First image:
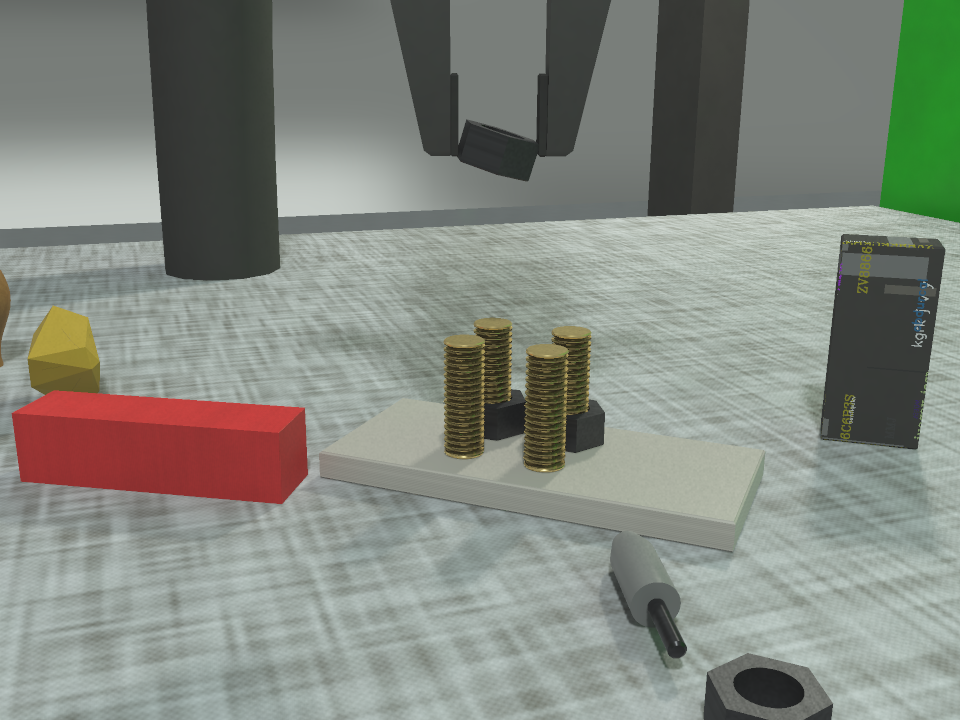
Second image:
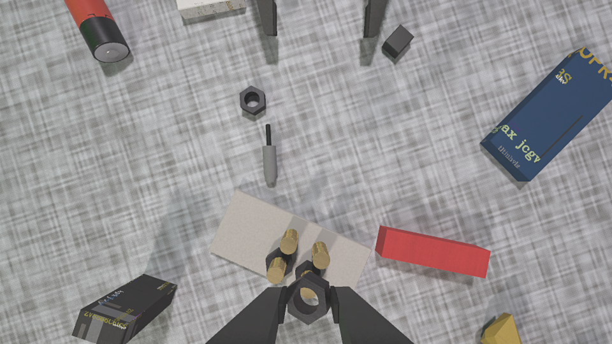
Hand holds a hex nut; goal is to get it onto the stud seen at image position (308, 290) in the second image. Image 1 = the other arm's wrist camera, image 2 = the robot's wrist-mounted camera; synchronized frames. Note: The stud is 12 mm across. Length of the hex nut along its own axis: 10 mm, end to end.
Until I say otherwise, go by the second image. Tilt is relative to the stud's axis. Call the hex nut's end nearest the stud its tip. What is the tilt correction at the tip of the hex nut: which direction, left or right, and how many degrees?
Left, 17°
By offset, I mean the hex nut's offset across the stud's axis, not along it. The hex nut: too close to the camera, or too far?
Too close
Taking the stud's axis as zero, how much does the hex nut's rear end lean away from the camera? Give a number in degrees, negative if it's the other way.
-1
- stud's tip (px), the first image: [493, 322]
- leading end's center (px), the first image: [491, 168]
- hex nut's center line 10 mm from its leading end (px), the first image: [502, 132]
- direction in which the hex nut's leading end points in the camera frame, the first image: [-0.30, 0.91, 0.28]
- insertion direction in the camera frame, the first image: [-0.01, 0.96, 0.29]
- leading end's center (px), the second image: [311, 293]
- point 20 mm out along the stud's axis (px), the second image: [308, 303]
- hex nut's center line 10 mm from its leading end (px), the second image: [305, 300]
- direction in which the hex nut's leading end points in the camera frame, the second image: [0.29, 0.03, 0.96]
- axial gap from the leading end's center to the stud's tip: 47.0 mm
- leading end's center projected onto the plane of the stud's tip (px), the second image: [310, 264]
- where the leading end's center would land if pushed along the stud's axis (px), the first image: [489, 337]
